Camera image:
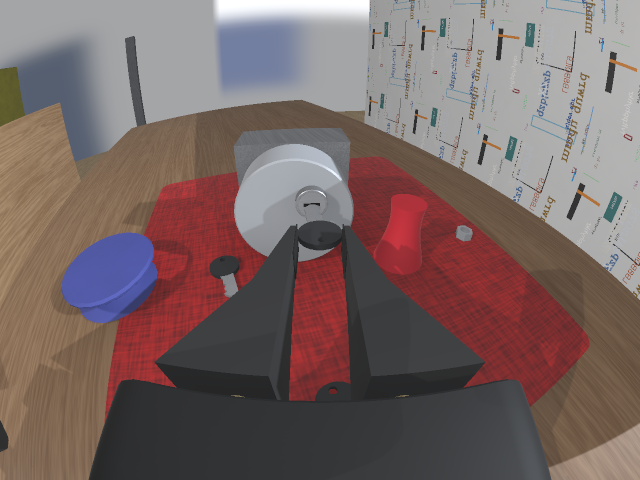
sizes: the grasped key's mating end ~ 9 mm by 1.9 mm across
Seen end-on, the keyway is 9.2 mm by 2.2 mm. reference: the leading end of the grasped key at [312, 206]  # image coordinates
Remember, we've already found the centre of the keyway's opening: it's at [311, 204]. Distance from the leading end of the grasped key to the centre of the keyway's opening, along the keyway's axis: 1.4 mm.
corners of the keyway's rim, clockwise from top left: [303, 203], [320, 202], [320, 206], [303, 206]
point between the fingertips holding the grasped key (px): [319, 237]
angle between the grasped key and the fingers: 9°
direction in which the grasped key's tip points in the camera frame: [-0.15, -0.56, 0.82]
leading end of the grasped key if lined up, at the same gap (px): [312, 206]
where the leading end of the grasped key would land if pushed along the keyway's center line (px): [311, 204]
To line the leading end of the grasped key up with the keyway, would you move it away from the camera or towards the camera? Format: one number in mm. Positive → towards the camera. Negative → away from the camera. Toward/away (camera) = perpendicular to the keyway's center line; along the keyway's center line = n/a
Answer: 0
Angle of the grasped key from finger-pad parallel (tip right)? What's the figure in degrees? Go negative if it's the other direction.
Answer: -9
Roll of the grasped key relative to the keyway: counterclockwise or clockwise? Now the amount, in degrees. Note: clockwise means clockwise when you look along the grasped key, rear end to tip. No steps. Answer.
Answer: 0°
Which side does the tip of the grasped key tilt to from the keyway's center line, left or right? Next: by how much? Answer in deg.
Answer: left, 4°
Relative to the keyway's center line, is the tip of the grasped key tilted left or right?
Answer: left
